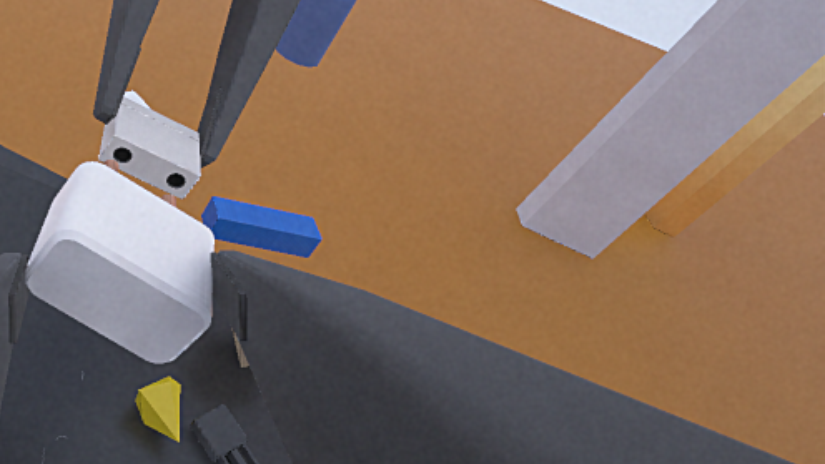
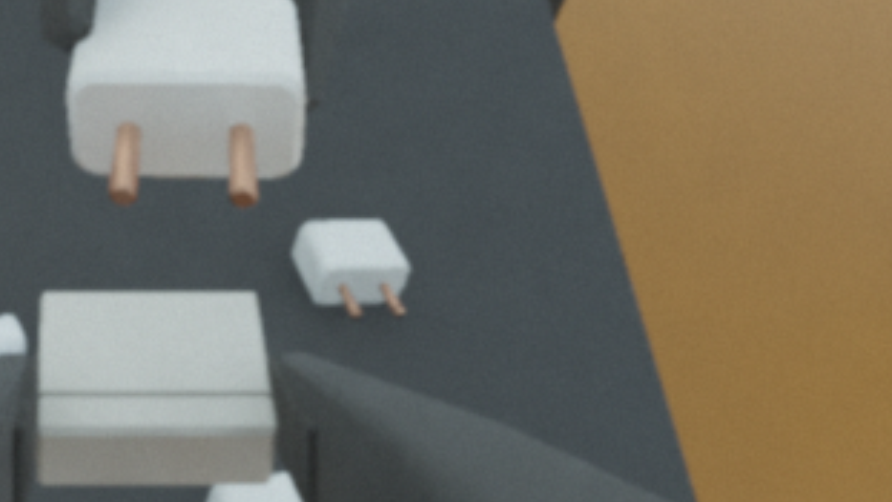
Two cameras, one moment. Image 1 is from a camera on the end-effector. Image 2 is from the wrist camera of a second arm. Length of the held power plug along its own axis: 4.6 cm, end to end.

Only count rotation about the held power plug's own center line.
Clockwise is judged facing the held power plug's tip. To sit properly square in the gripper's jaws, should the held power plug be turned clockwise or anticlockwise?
clockwise
